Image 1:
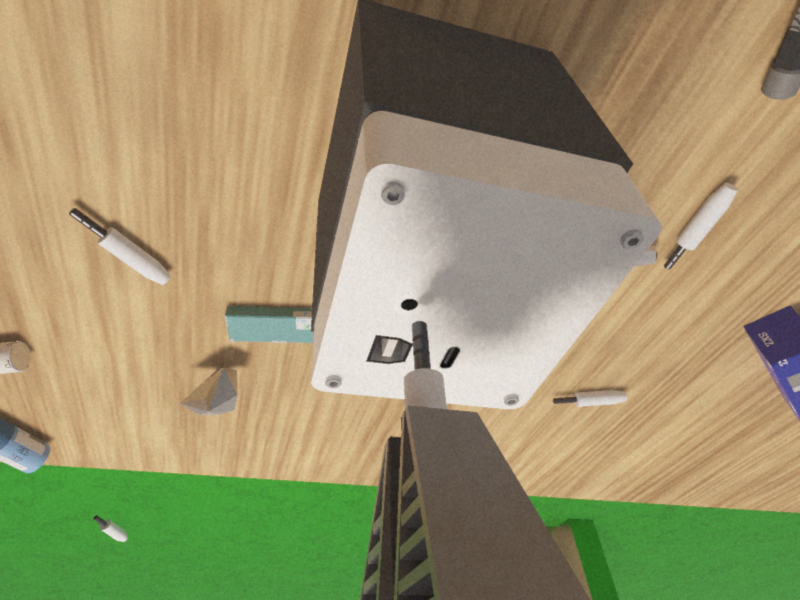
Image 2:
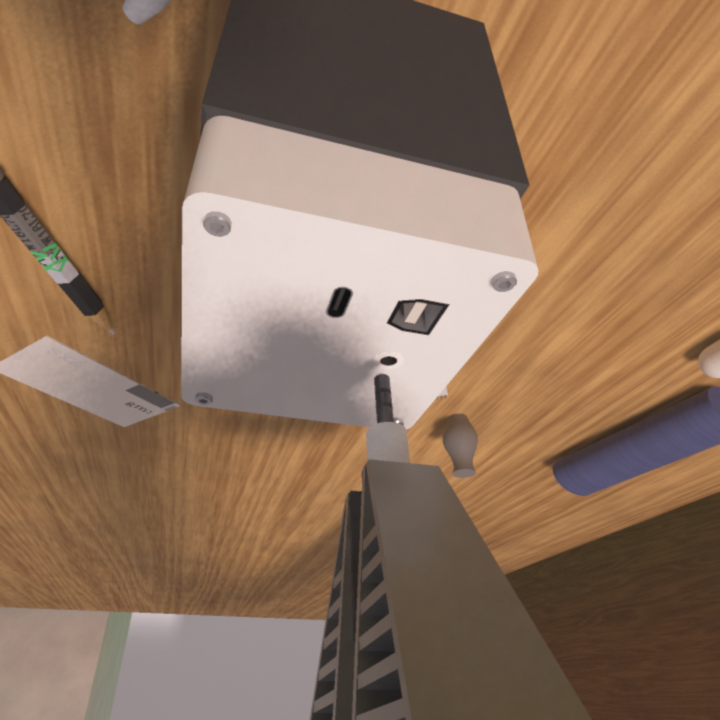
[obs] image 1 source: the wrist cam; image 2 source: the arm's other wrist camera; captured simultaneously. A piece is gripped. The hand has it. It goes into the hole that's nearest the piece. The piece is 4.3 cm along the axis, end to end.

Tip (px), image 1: (419, 323)
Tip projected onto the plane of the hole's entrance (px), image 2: (381, 358)
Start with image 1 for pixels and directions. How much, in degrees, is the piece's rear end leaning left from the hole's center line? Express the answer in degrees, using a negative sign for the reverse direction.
2
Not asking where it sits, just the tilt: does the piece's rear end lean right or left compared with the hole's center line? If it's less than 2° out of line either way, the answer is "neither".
Left
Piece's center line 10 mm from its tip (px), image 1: (422, 362)
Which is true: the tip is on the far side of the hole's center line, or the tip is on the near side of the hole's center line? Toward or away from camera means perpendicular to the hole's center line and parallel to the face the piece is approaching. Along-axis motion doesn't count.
Far side
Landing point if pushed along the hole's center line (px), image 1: (416, 307)
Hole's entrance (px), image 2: (388, 360)
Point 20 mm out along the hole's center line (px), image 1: (418, 377)
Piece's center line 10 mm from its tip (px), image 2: (384, 415)
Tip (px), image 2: (381, 376)
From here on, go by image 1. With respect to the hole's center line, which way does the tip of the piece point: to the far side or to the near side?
Near side
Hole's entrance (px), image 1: (409, 304)
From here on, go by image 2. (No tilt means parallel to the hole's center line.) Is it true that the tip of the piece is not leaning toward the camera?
Yes
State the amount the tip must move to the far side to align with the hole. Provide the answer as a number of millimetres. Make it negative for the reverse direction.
1.3
